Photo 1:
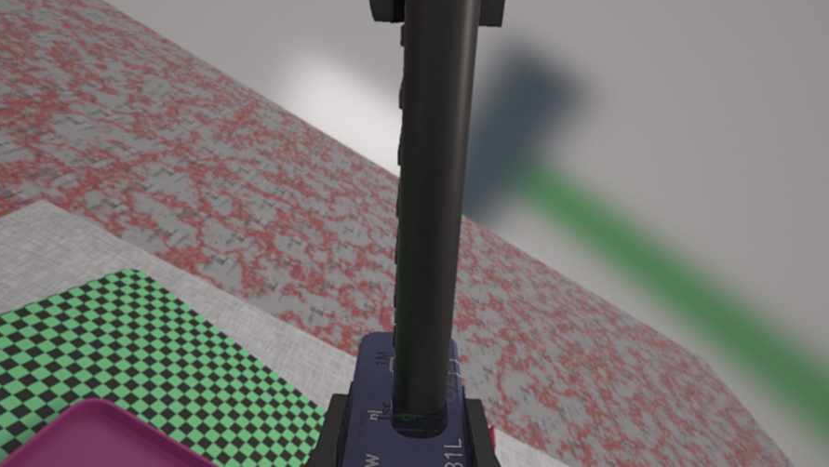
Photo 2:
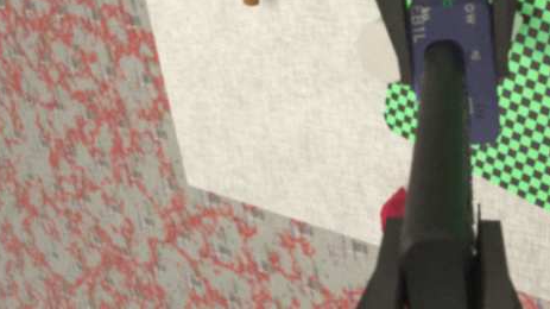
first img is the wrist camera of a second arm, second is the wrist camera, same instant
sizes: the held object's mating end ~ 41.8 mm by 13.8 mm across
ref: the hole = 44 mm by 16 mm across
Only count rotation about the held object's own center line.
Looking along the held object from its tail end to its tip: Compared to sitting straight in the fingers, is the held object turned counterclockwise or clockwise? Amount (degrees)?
7° counterclockwise
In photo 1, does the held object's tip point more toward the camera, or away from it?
Away
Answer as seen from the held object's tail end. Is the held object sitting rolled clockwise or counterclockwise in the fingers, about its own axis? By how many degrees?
7° counterclockwise
